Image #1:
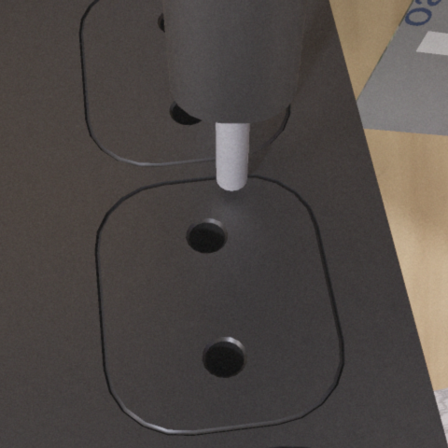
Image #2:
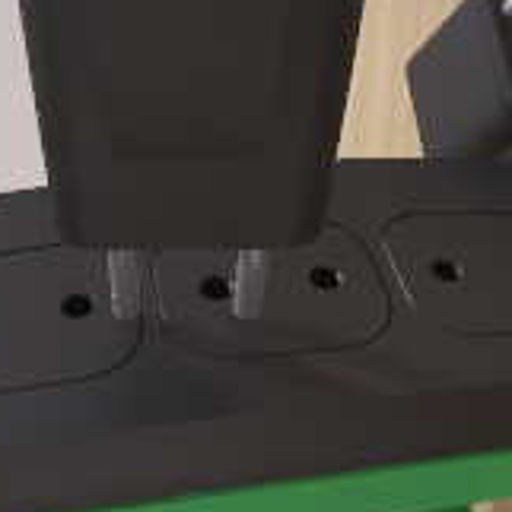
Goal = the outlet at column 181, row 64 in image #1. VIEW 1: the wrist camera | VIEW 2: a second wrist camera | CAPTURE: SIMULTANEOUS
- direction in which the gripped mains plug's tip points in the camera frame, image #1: [0.01, 0.43, 0.90]
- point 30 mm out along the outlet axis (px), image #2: [291, 138]
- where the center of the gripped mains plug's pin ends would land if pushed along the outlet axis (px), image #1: [232, 136]
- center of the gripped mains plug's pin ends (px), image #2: [187, 311]

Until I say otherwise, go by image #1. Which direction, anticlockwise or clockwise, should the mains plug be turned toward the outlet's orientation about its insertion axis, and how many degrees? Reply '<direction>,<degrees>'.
anticlockwise,8

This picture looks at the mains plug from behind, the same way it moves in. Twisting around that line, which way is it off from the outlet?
Clockwise.
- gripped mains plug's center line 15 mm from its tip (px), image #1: [233, 49]
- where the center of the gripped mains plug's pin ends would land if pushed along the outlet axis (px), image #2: [187, 317]
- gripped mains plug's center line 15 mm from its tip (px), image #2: [188, 244]

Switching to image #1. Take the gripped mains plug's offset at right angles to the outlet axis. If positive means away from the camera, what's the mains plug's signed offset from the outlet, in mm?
-14.8 mm
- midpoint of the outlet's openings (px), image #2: [271, 281]
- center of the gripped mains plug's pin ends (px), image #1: [232, 128]

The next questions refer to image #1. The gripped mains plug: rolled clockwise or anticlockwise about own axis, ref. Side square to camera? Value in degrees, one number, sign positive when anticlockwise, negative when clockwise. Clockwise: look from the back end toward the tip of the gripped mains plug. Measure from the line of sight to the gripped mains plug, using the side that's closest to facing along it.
0

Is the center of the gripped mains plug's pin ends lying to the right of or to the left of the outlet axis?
right

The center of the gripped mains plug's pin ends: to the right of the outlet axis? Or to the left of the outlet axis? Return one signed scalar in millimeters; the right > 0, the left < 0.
7.4

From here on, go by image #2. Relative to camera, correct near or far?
Far

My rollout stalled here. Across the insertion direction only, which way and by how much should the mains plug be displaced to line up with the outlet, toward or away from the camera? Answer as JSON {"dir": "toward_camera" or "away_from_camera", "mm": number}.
{"dir": "away_from_camera", "mm": 9.8}
